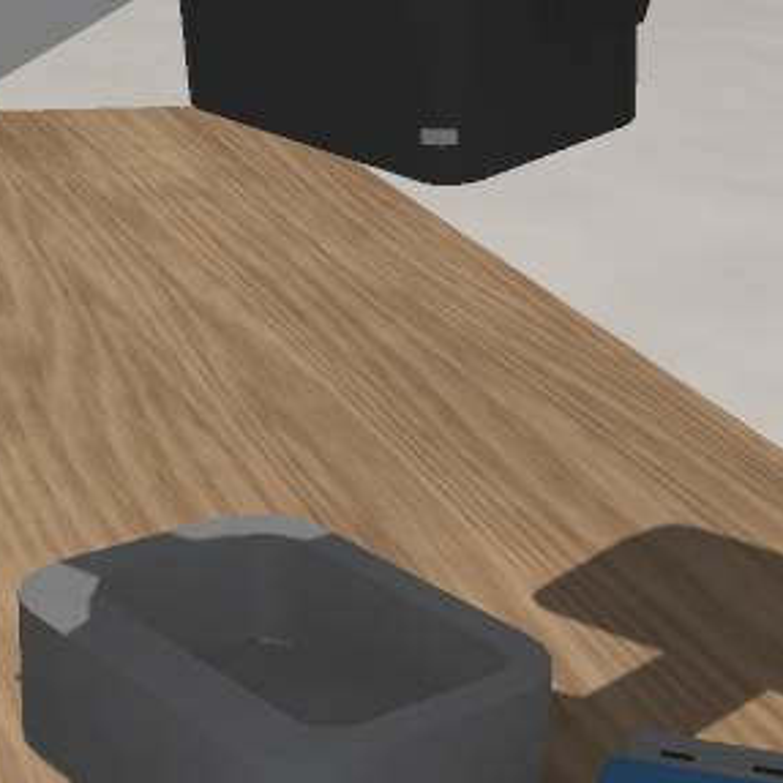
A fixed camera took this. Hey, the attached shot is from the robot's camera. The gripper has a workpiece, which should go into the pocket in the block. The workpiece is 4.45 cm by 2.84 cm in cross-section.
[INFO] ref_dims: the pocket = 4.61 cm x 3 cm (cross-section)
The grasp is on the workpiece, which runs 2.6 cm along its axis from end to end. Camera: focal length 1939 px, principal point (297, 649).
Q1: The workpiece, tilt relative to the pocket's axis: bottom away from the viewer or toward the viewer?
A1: Away
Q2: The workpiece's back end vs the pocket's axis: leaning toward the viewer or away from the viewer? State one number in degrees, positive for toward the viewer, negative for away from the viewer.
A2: 7
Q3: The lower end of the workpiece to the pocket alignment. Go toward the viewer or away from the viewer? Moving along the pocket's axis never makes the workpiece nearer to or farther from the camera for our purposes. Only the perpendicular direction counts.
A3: Toward
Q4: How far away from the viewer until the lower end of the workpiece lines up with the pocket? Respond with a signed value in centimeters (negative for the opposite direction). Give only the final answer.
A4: -0.67
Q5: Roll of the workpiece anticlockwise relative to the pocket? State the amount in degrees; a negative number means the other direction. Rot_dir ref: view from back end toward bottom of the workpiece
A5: 0
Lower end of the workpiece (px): (405, 108)
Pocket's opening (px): (295, 620)
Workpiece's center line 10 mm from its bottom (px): (400, 13)
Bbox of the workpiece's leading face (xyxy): [173, 40, 654, 193]
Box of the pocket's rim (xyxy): [78, 526, 527, 737]
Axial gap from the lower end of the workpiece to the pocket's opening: 5.77 cm
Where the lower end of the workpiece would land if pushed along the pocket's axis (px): (373, 600)
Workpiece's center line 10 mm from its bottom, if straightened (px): (411, 10)
